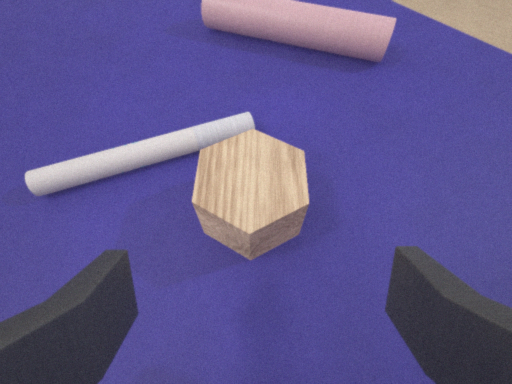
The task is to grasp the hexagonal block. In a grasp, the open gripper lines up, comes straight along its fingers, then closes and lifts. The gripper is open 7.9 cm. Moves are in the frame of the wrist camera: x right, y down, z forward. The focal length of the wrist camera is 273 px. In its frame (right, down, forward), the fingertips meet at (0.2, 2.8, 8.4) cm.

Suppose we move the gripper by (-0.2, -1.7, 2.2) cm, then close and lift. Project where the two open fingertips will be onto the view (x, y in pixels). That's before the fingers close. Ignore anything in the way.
(153, 221) and (357, 218)

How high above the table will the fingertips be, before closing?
5.0 cm

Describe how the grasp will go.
The fingers miss it, and close on air.

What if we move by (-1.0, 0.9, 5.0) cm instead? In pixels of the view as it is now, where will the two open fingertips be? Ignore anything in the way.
(159, 267) and (319, 265)

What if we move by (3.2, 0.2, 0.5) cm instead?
(238, 283) and (479, 280)

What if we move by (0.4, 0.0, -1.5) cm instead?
(122, 303) and (433, 299)

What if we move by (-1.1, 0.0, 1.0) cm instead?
(114, 273) and (344, 271)

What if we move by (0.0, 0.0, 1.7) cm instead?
(154, 267) and (367, 265)

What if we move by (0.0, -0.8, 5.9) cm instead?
(183, 231) and (334, 229)

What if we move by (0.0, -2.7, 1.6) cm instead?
(152, 195) and (368, 193)
